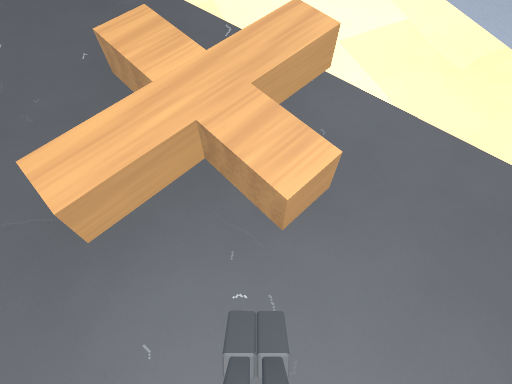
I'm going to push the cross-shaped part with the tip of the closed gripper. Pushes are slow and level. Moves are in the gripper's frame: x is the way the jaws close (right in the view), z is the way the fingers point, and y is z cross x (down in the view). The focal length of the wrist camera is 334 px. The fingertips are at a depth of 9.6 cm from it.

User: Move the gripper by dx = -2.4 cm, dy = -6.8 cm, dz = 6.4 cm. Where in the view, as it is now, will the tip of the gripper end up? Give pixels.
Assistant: (199, 89)

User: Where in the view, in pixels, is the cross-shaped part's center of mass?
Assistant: (205, 104)

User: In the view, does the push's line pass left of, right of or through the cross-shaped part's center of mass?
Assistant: Through it

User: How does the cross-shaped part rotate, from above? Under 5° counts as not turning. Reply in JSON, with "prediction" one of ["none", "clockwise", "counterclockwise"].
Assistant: {"prediction": "none"}
